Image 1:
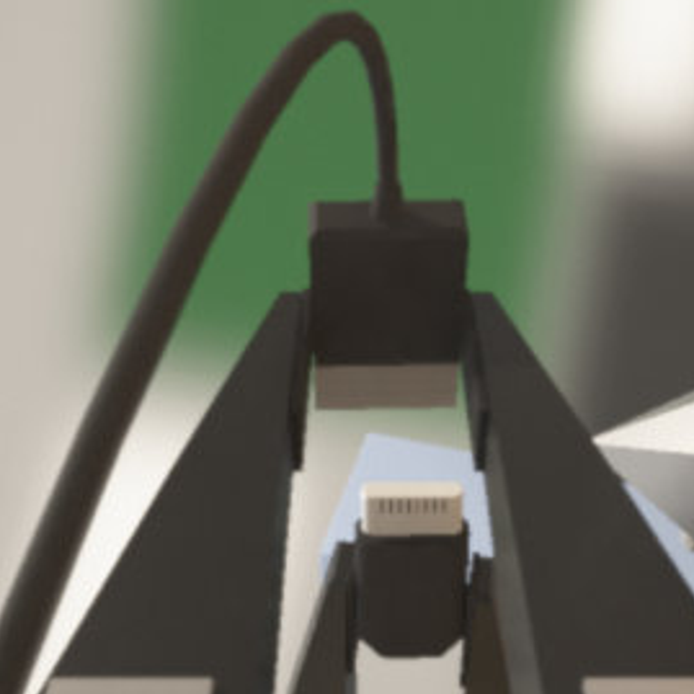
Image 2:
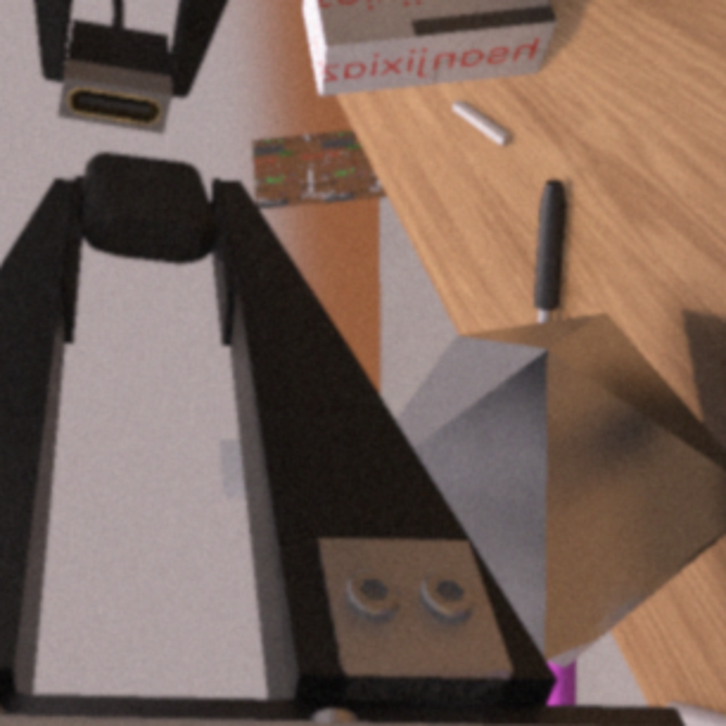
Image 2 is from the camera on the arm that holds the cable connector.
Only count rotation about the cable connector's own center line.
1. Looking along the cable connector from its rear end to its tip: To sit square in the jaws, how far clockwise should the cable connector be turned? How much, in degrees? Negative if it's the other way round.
-7
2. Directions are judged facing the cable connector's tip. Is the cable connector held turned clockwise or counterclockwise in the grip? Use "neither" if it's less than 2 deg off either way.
counterclockwise
